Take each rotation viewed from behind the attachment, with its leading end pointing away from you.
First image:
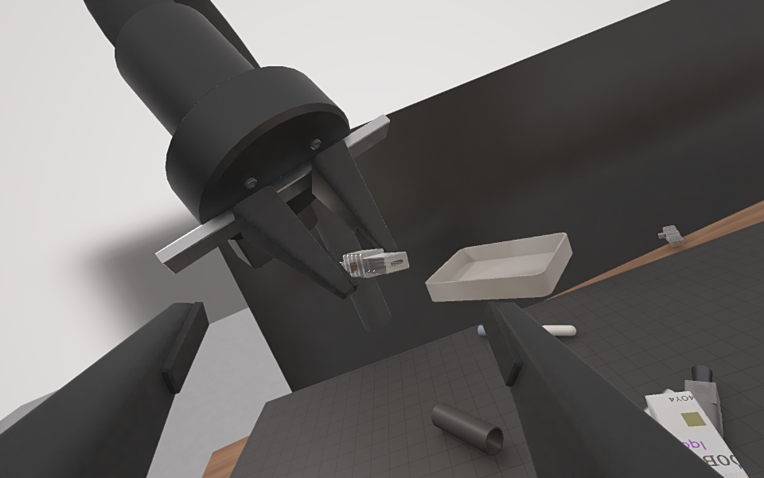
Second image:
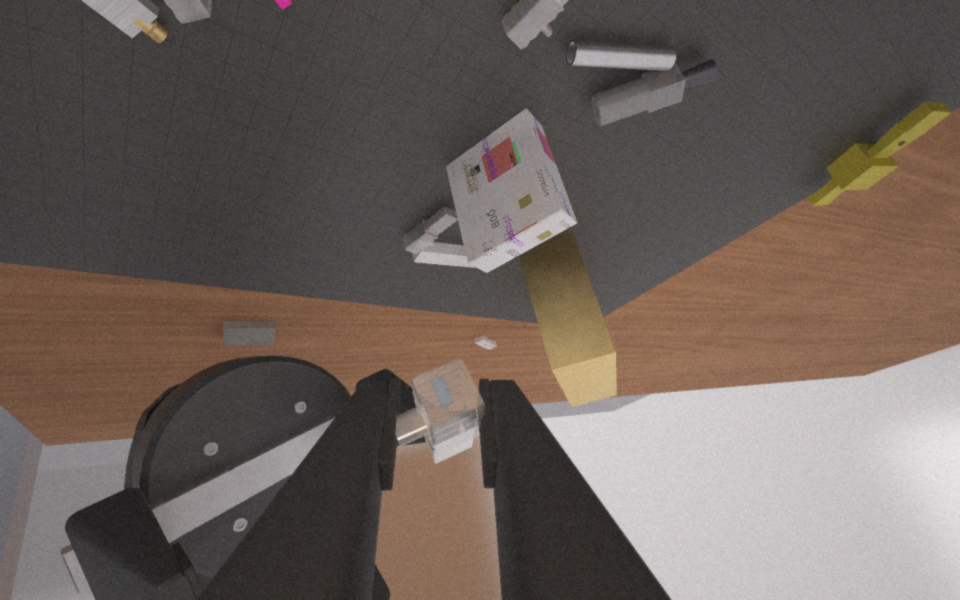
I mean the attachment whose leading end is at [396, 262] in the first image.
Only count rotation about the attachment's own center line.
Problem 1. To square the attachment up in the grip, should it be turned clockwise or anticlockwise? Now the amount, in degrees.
Clockwise, 24°
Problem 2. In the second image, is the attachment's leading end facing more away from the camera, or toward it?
Away
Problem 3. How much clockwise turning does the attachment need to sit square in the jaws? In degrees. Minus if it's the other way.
24
